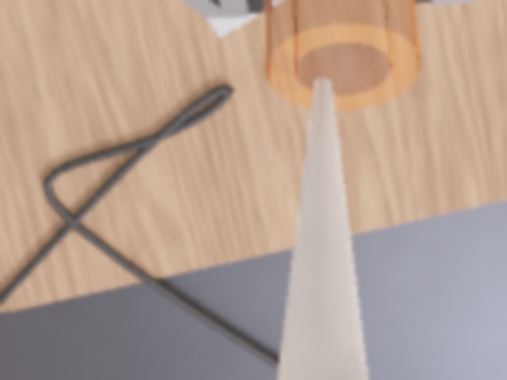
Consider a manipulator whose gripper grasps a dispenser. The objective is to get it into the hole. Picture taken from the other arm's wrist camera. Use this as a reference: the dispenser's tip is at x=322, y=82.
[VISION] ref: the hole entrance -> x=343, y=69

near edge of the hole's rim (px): x=342, y=42
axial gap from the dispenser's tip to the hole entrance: 0.0002 m
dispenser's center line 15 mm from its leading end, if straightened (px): x=328, y=243
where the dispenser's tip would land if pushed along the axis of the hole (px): x=322, y=80
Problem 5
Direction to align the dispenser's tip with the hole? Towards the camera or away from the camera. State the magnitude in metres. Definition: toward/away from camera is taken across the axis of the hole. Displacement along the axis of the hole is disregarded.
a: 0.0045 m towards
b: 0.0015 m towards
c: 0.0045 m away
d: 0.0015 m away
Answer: b
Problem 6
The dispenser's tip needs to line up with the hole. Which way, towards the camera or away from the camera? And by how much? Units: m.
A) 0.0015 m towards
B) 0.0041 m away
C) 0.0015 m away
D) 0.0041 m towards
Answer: A
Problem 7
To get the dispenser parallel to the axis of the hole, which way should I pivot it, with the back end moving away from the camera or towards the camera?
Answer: towards
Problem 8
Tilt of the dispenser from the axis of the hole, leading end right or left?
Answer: right
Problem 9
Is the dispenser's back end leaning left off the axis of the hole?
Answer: yes
